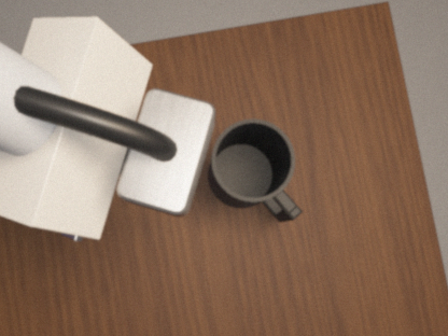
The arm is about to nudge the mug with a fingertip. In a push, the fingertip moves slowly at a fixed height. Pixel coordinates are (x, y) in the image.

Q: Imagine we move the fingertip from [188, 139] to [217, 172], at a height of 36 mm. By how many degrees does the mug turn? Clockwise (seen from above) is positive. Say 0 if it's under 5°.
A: -9
